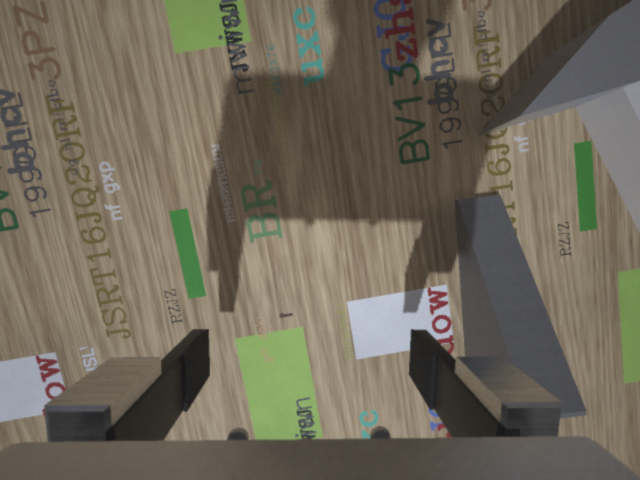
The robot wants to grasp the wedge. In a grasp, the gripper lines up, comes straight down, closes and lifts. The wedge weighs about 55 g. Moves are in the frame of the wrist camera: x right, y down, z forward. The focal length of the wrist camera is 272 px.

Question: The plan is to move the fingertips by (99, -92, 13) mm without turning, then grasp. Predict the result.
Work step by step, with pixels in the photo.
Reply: Open fingertips: (407, 167) and (585, 170)
Their height above the table: 8 mm
Way in: clear.
Between the pads: nothing. They close 11 mm to the side of it.
Answer: The fingers miss it, and close on air.

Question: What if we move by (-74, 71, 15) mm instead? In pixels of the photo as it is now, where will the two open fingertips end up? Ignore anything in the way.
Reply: (82, 472) and (264, 470)
